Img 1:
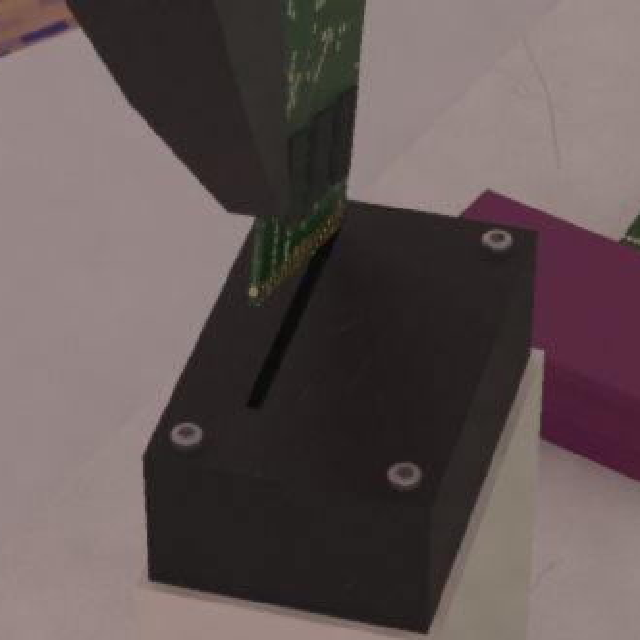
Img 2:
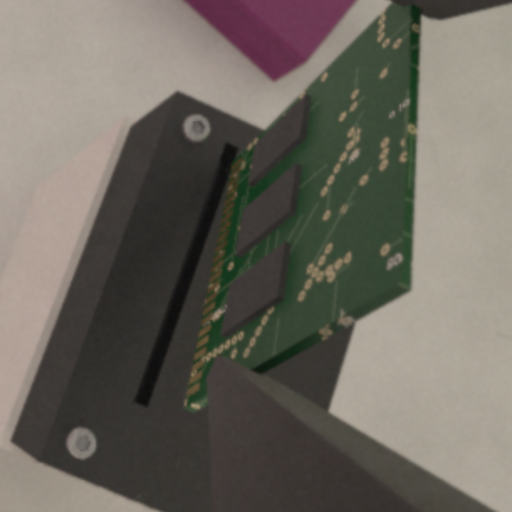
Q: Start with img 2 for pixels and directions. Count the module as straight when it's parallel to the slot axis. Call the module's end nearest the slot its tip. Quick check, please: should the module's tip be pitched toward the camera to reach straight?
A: No
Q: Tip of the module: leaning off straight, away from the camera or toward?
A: Toward
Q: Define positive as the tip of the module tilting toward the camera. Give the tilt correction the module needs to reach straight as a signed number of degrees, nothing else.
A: -12
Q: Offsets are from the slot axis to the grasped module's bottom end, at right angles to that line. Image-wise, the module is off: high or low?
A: Low
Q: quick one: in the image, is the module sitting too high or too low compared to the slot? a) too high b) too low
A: b
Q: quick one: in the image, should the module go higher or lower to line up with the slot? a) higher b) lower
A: a
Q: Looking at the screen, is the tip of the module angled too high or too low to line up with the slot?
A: Too low
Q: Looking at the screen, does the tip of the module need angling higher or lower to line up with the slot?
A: Higher
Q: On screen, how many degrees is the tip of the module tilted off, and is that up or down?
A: 18°, down
